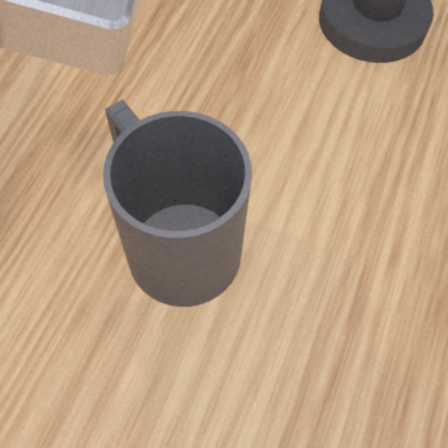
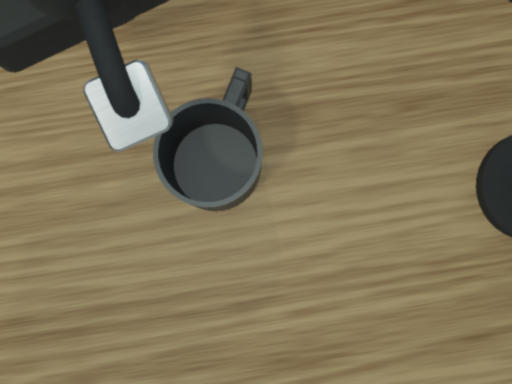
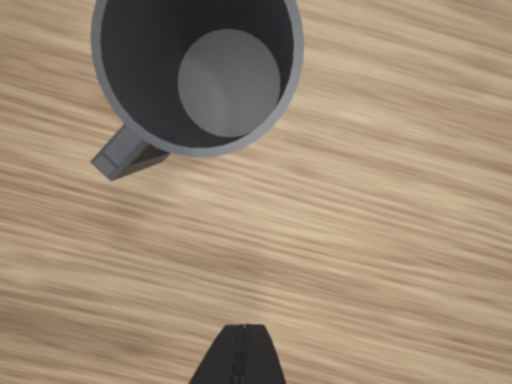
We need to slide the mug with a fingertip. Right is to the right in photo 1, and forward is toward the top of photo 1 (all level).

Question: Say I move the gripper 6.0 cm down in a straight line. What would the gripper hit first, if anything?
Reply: Nothing
